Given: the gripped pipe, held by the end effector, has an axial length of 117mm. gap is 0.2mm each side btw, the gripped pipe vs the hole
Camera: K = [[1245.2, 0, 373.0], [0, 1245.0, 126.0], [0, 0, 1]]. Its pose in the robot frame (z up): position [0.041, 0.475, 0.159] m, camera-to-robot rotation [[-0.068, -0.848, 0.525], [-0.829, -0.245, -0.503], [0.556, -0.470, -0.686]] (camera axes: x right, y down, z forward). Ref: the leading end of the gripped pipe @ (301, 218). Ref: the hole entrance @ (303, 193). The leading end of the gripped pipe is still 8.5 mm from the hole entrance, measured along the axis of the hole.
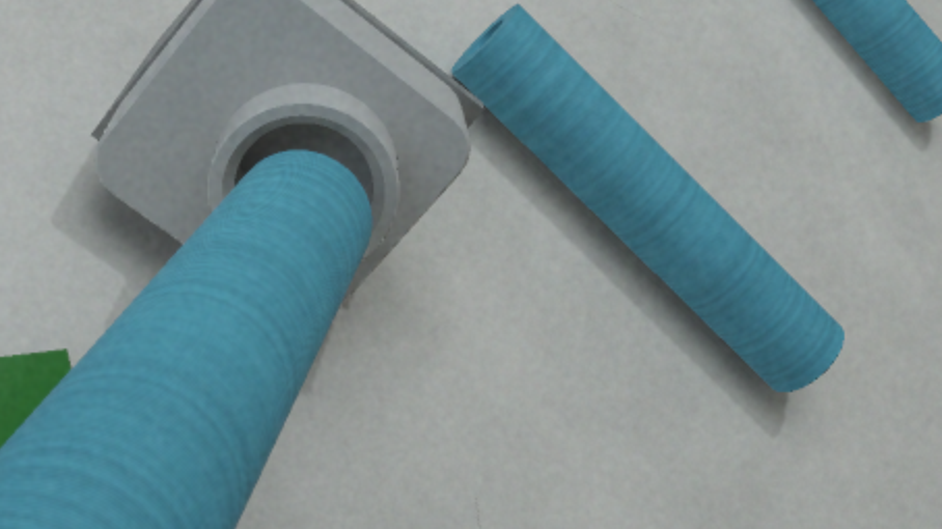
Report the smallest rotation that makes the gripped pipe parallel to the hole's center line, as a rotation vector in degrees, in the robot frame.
[6, 0, 9]
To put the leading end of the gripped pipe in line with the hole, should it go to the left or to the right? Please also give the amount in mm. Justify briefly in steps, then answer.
Leading end at (301, 218), hole at (303, 193)
Gap along the axis ≈ 8.5 mm
Pushed straight in, it lands at (303, 199)
Its miss has a component of 0.8 px to the right
Scale that way ≈ 5.82 px/mm
Offset = 0.8 / 5.82 = 0.1 mm
Answer: 0.1 mm left
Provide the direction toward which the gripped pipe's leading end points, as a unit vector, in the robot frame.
[0.70, -0.55, -0.46]
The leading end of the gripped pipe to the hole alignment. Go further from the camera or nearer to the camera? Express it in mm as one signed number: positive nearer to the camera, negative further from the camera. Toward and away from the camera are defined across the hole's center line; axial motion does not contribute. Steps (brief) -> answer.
Leading end at (301, 218), hole at (303, 193)
Gap along the axis ≈ 8.5 mm
Pushed straight in, it lands at (303, 199)
Its miss has a component of 6.3 px further from the camera
Scale that way ≈ 5.39 px/mm
Offset = 6.3 / 5.39 = 1.2 mm
Answer: 1.2
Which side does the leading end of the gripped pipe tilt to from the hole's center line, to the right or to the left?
right
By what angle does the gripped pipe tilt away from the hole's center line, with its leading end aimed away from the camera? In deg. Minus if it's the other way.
4
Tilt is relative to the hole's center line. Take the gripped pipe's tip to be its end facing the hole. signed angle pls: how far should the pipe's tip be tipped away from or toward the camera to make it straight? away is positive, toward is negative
-4°
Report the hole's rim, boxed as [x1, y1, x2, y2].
[233, 126, 373, 256]
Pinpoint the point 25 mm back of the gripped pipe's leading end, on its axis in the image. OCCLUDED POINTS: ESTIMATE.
(266, 272)
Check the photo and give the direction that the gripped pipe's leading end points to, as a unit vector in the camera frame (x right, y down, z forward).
[0.15, -0.24, 0.96]
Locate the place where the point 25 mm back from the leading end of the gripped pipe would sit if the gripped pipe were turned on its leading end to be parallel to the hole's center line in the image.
(295, 286)
